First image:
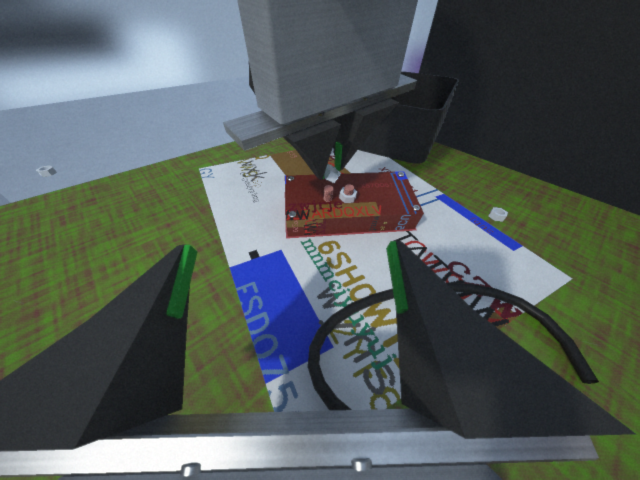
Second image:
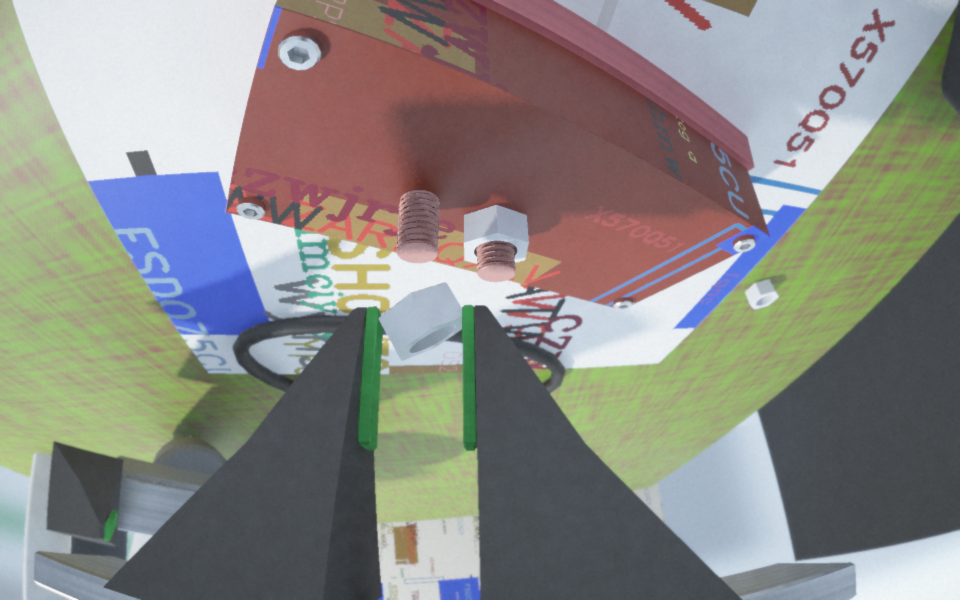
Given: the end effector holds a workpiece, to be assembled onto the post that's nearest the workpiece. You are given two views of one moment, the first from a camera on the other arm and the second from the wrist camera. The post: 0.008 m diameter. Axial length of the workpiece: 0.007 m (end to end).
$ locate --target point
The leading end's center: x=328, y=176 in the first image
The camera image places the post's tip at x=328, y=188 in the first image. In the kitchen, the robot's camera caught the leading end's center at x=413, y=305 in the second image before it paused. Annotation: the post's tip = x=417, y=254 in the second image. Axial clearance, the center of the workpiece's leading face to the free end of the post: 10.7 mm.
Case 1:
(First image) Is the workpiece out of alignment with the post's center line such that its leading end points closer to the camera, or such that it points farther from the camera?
Closer
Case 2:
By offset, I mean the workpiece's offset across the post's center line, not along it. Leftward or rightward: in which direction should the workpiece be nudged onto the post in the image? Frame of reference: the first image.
Rightward
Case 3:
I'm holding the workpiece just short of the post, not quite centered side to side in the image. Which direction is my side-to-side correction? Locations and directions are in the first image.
Rightward.
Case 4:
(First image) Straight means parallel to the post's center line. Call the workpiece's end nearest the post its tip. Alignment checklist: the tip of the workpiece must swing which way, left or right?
right
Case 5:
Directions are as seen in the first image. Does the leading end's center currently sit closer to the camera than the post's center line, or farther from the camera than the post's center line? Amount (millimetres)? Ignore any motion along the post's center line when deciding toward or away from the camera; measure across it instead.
Farther, 1.0 mm
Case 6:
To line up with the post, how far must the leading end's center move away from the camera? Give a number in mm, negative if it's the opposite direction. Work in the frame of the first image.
-1.0
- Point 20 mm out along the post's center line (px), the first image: x=330, y=168
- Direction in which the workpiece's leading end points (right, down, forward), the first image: [-0.49, 0.65, 0.58]
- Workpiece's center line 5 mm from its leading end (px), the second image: x=427, y=330
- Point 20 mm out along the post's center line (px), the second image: x=413, y=359
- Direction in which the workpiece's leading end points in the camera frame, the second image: [-0.50, -0.83, 0.24]
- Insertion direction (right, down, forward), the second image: [-0.02, -0.92, 0.40]
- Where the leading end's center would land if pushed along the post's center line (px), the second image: x=416, y=250
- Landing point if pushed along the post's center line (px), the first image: x=327, y=187
